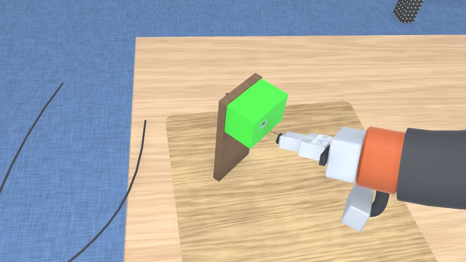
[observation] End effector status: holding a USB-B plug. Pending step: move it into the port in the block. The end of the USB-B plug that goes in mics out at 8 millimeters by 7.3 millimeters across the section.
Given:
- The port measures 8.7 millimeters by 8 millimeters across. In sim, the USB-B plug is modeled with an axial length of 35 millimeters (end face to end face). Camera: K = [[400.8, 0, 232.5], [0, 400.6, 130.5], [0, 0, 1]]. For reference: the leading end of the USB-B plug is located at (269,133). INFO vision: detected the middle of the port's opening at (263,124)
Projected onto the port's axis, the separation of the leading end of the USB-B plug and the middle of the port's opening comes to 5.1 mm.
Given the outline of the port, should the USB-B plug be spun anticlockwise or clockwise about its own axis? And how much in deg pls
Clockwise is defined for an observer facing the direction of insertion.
Hard to tell from this view: probably between 21° clockwise and 48° anticlockwise. I'd look again from closer, or from another side.
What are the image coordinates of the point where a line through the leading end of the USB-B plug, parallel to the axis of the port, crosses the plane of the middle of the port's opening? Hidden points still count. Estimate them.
(265,131)
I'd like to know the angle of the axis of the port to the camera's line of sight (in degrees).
71°
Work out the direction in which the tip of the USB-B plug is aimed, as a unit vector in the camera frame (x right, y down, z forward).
[-0.86, -0.41, 0.30]
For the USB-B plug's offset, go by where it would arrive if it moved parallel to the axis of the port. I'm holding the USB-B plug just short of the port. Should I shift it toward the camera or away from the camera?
I should shift it toward the camera.
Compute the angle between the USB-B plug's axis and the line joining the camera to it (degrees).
77°
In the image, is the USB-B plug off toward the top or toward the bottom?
Bottom
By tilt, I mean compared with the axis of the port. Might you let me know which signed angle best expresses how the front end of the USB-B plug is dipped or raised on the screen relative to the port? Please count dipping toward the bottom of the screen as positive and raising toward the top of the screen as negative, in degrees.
+8°
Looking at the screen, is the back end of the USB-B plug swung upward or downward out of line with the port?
upward
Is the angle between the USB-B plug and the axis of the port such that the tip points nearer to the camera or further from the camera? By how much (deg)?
Hard to tell from this view: somewhere between 23° nearer and 12° further. I'd look again from closer, or from another side.
